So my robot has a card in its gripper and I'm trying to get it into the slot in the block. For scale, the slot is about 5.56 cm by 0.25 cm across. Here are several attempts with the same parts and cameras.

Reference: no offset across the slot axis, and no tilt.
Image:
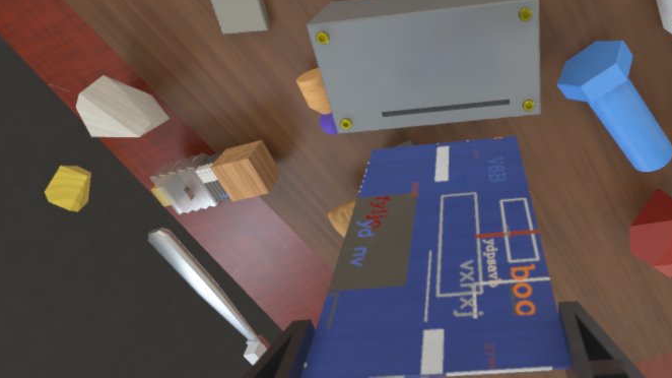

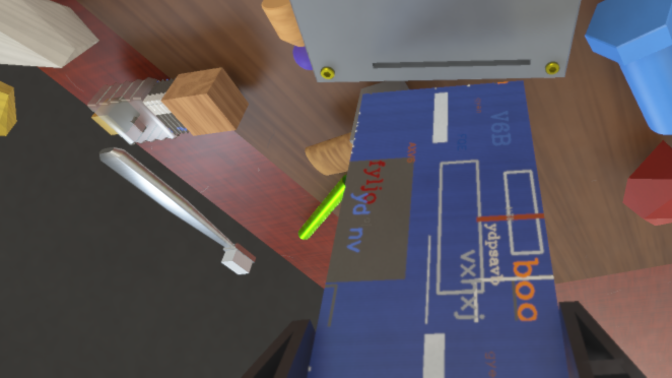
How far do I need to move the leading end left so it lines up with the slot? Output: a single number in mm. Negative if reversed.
-3.2

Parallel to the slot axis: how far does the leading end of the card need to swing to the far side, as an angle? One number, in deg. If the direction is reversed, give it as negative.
3

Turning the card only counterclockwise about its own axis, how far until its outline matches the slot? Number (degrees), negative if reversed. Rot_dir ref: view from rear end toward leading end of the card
-5

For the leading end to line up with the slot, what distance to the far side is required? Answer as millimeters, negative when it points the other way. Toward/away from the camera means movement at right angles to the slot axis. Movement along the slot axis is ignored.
-1.1

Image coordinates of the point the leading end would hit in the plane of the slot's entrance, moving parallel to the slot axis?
[442, 66]

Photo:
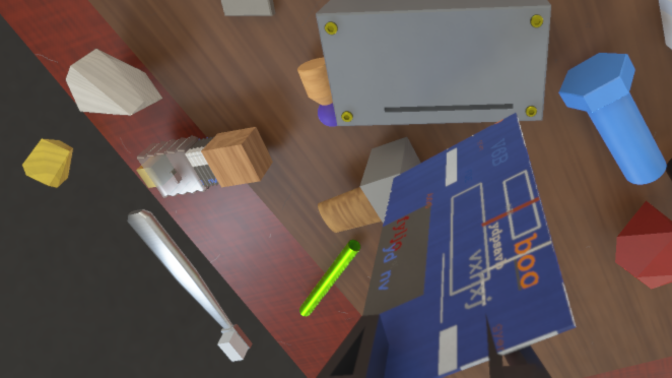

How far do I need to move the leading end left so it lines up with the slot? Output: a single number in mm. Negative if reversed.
2.0

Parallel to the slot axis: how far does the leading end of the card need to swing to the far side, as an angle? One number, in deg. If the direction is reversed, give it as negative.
-2

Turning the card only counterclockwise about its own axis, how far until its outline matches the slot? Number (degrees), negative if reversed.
-30

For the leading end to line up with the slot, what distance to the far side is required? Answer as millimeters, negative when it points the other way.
-1.7

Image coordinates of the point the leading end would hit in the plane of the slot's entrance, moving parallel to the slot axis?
[453, 111]

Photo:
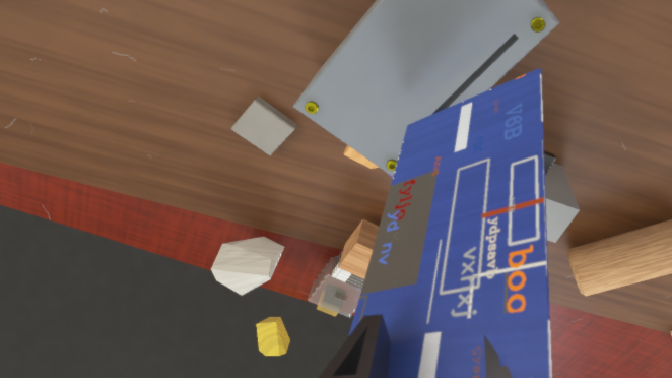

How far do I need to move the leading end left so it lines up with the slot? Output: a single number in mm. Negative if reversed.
2.2

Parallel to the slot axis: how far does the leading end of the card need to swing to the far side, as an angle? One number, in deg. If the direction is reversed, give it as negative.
15

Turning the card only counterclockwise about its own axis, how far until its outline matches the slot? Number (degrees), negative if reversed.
13

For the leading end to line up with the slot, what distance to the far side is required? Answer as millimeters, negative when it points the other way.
2.2

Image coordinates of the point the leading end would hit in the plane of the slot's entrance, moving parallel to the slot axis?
[467, 83]

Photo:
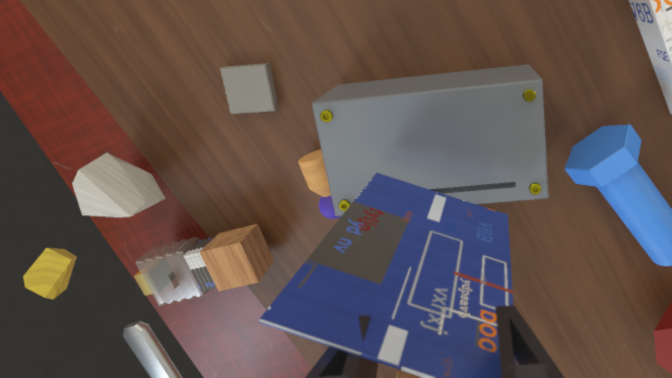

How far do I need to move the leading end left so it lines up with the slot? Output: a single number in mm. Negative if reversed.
-2.5

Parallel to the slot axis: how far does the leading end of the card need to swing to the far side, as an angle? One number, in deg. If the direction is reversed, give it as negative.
-3

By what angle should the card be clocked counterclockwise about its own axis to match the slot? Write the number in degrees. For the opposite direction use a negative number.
23

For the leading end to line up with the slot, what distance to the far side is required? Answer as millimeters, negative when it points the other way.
2.4

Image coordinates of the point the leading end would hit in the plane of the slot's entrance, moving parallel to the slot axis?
[442, 184]

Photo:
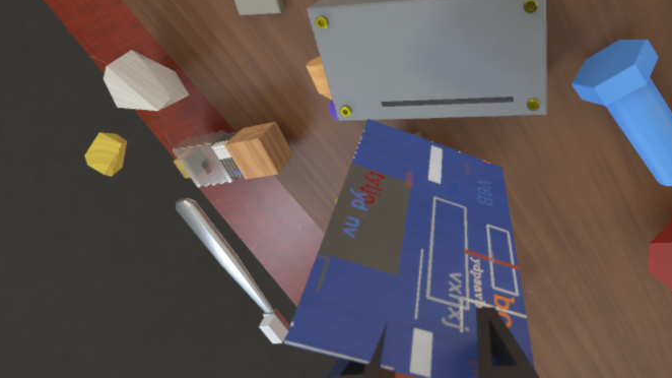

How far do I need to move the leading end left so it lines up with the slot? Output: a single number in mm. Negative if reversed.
2.2

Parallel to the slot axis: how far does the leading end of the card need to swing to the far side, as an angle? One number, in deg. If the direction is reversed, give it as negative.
-3

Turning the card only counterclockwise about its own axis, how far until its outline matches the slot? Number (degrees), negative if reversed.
30

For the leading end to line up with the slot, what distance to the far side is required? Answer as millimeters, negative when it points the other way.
-5.5

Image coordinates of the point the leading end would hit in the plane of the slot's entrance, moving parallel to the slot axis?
[446, 114]

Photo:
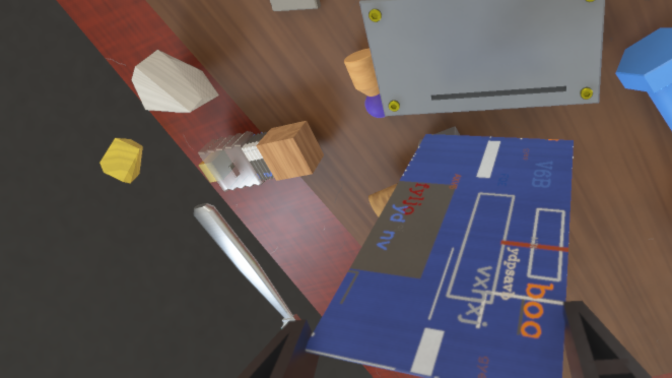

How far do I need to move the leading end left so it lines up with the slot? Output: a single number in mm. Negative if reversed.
-0.6

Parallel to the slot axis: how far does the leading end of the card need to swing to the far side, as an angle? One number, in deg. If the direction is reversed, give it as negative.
2

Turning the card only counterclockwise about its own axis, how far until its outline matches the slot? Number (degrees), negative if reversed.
0

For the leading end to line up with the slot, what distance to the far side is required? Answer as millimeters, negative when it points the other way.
-4.5

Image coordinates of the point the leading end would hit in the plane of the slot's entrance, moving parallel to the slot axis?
[496, 103]

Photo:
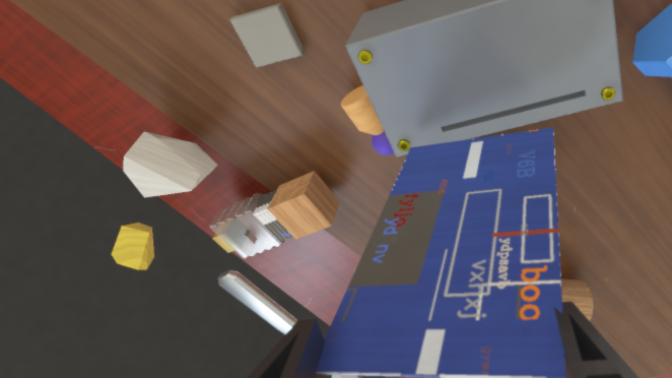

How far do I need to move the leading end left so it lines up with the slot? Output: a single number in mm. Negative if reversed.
-13.8

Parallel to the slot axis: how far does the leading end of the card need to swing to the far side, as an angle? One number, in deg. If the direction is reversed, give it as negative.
-2

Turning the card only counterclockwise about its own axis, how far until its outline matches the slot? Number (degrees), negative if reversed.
1

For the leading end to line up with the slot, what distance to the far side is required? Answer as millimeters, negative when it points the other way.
-3.4

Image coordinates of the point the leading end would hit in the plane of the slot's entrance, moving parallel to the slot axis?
[477, 125]
